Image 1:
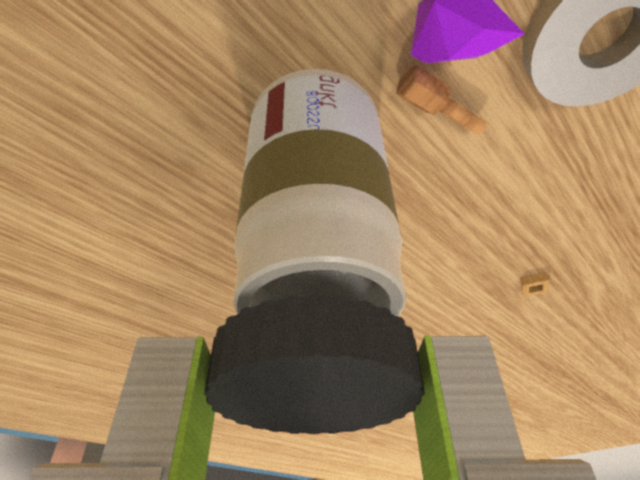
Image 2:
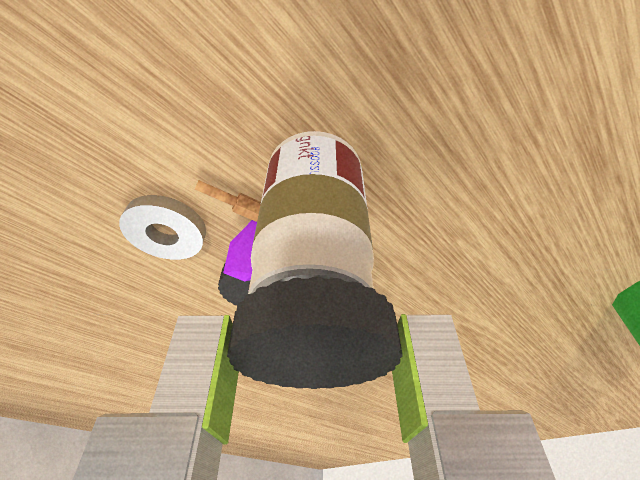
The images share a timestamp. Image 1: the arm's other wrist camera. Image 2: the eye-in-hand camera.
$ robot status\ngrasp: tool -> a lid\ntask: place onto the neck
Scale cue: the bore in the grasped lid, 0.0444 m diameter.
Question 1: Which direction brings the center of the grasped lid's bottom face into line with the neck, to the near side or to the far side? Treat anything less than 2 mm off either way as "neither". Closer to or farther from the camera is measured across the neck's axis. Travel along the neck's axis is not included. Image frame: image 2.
far side
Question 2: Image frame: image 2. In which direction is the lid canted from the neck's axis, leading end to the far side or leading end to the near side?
near side
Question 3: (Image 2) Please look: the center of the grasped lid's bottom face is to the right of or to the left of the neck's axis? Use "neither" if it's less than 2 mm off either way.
neither
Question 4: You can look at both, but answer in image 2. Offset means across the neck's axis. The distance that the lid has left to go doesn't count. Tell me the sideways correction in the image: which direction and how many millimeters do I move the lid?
Left, 1.5 mm
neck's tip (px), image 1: (320,309)
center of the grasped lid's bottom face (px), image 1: (314,349)
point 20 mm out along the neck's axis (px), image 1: (322,388)
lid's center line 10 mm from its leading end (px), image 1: (314,388)
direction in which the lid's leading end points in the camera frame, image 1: [-0.01, -0.76, 0.65]
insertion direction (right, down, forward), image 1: [-0.03, -0.78, 0.63]
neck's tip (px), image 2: (311,305)
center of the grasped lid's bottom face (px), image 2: (315,321)
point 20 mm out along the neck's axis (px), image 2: (309,362)
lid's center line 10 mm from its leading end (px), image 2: (315,352)
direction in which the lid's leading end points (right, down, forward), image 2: [-0.01, -0.76, 0.65]
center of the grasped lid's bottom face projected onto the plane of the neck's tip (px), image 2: (315,298)
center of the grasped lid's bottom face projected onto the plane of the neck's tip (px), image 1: (314,319)
